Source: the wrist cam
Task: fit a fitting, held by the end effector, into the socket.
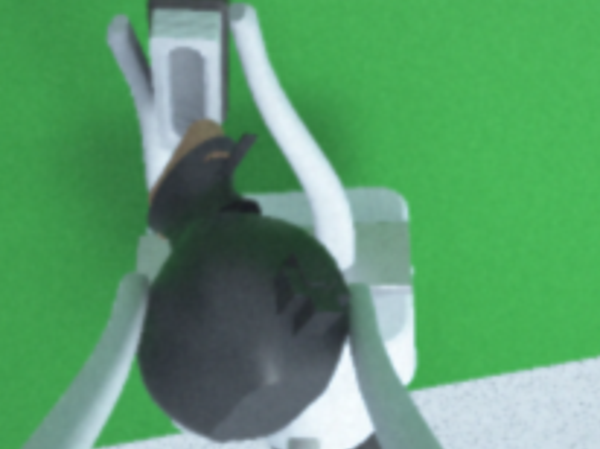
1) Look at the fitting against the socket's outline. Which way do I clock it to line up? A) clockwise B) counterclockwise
B

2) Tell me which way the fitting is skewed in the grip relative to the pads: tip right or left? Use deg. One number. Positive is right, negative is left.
-19

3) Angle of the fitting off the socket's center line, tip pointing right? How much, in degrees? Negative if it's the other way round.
-19

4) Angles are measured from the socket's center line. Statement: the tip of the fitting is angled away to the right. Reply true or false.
false

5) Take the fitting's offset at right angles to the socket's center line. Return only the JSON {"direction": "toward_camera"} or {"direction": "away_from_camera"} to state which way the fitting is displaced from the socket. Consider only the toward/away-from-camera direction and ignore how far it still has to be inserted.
{"direction": "away_from_camera"}

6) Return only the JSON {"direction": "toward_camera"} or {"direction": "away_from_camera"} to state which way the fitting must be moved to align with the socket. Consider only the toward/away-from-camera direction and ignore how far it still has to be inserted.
{"direction": "toward_camera"}

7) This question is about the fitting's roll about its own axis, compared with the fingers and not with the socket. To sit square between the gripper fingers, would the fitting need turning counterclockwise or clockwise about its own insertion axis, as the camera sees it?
Counterclockwise

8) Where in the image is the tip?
(182, 162)

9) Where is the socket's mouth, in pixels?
(186, 99)

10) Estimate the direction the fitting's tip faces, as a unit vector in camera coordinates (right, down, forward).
[-0.30, -0.84, 0.46]

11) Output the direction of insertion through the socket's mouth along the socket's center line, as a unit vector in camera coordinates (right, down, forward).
[0.04, -0.87, 0.49]

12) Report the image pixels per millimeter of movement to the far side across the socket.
3.3

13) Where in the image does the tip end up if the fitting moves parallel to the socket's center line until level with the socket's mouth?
(187, 108)

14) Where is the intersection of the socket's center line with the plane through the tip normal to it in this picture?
(181, 153)

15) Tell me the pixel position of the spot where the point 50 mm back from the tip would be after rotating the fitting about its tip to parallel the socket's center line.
(161, 387)

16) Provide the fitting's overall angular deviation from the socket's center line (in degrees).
19°
